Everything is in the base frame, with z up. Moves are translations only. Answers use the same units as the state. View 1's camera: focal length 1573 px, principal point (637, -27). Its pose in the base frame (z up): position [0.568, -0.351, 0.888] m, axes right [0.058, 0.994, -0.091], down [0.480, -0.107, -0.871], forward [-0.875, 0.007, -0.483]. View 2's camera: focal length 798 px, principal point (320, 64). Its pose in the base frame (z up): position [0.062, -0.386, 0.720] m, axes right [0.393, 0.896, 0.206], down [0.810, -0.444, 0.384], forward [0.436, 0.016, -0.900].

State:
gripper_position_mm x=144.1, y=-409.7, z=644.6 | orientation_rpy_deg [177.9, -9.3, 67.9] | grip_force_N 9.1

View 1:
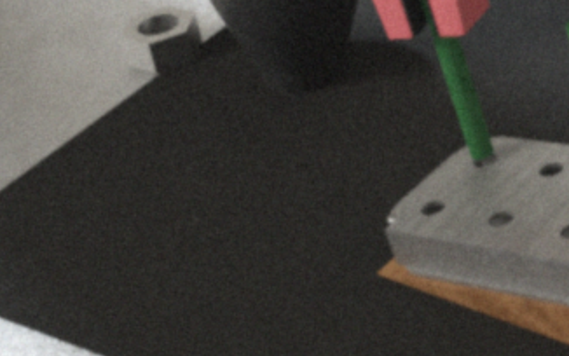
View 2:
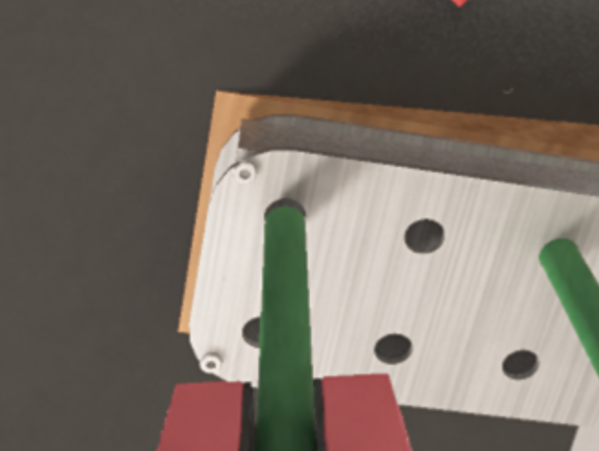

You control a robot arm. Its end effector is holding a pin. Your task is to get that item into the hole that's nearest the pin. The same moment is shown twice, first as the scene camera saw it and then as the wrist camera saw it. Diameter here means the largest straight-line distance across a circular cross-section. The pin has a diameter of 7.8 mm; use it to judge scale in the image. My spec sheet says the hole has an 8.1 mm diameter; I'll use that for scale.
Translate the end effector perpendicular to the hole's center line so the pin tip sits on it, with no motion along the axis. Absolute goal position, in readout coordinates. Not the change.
x=144.1, y=-409.7, z=644.6
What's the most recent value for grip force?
9.1 N
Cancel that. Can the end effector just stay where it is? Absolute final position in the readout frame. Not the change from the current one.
x=144.1, y=-409.7, z=644.6
